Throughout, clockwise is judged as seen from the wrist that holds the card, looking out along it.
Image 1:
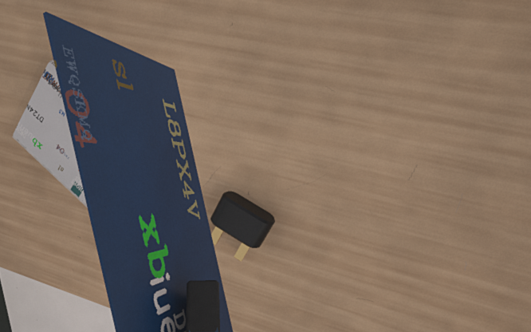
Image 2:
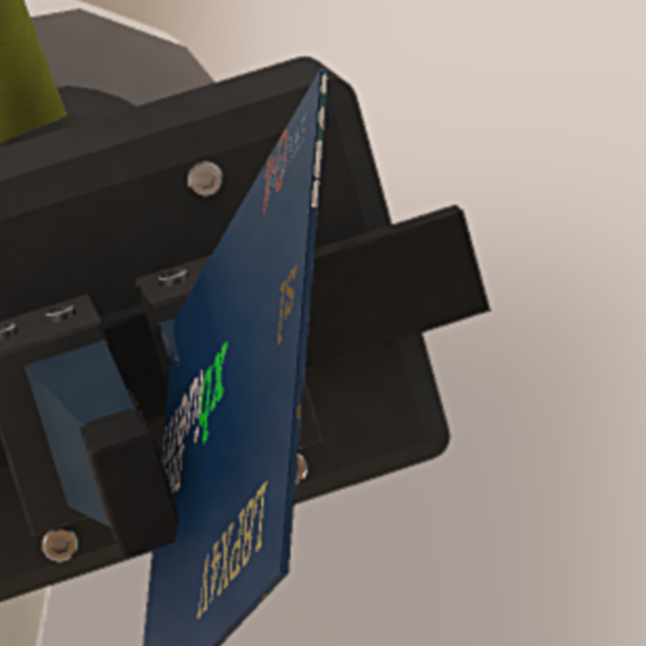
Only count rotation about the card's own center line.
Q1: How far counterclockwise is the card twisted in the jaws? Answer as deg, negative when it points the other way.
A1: 24

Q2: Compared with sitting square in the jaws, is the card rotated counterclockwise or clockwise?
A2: counterclockwise
